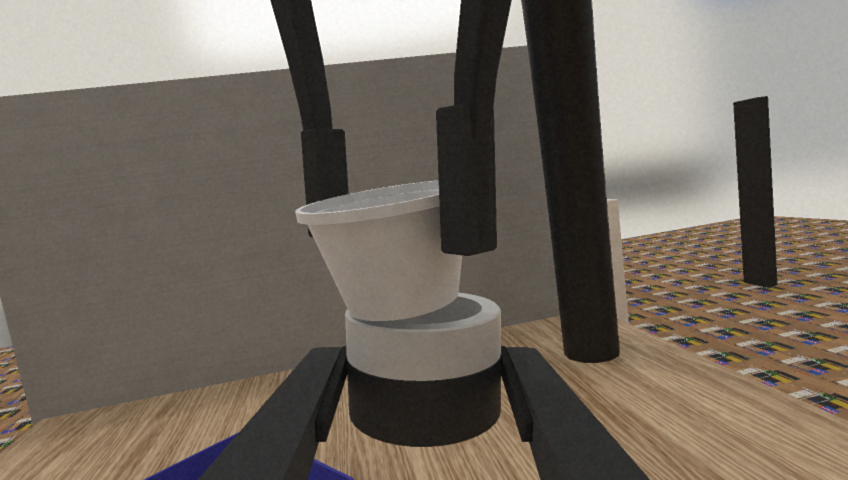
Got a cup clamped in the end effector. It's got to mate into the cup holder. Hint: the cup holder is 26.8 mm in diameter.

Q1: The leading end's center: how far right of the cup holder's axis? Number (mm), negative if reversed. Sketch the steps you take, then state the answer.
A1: Leading end at (403, 299), cup holder at (422, 307)
Gap along the axis ≈ 3.3 mm
Pushed straight in, it lands at (404, 314)
Its miss has a component of 18.9 px left
Scale that way ≈ 4.52 px/mm
Offset = 18.9 / 4.52 = 4.2 mm
=> -4.2
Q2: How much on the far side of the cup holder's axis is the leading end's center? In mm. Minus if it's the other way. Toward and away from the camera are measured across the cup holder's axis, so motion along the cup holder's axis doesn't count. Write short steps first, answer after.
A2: Leading end at (403, 299), cup holder at (422, 307)
Gap along the axis ≈ 3.3 mm
Pushed straight in, it lands at (404, 314)
Its miss has a component of 6.7 px toward the camera
Scale that way ≈ 1.16 px/mm
Offset = 6.7 / 1.16 = 5.8 mm
=> -5.8
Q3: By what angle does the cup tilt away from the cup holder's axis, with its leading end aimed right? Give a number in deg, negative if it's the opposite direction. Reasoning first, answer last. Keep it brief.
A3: Leading end at (403, 299)
20 mm back along its center line: (387, 208)
If it were straight, that would be at (401, 206)
The difference has a component of 13.4 px left
At about 4.8 px/mm, that's 13.4 / 4.8 = 2.8 mm
Its tail end leans asin(2.8 / 20) = 8° that way, so its leading end points right
=> +8
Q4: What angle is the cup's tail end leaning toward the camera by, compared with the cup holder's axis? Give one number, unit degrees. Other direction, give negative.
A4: +5
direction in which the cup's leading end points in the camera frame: [0.16, 0.97, 0.20]
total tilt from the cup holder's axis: 9°
